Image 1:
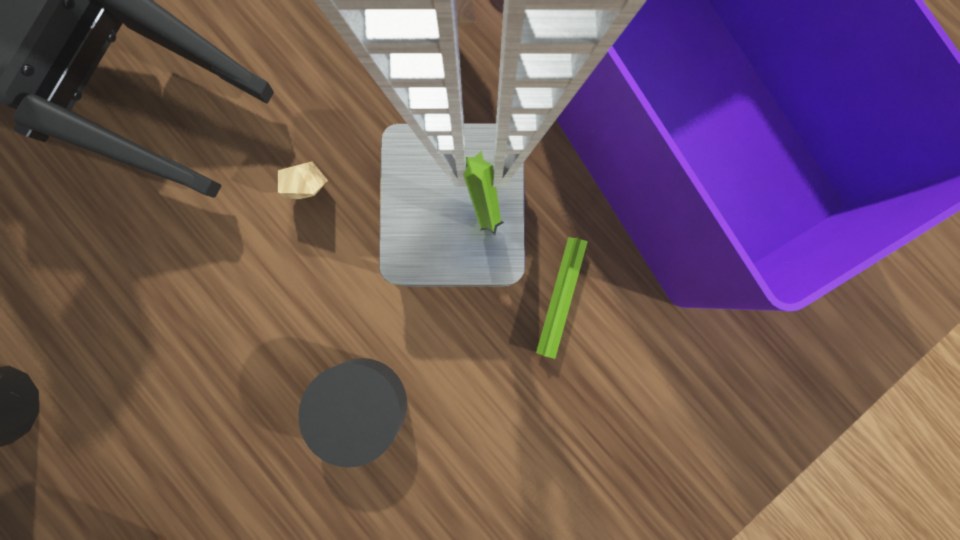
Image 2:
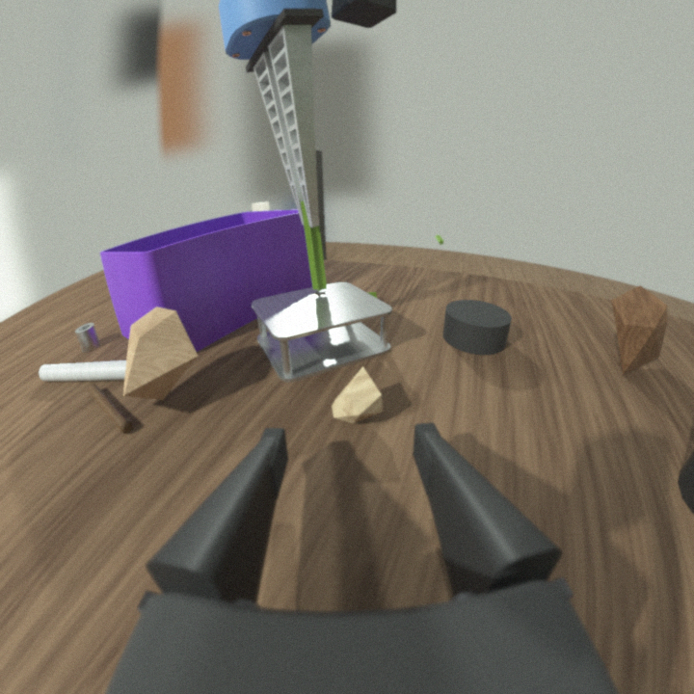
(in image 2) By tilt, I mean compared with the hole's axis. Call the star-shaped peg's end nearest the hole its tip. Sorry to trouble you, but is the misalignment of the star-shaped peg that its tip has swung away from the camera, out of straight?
Yes
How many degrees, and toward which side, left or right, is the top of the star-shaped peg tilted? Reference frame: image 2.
4 degrees, left
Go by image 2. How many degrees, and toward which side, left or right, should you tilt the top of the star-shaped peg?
4 degrees, right
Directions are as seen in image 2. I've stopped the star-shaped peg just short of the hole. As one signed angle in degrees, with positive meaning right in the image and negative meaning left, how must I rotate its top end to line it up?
4°
